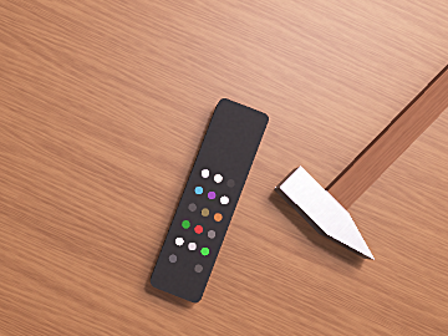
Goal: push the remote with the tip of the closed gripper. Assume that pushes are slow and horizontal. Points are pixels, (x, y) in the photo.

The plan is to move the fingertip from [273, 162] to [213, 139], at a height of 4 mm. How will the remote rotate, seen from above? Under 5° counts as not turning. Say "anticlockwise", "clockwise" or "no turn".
anticlockwise
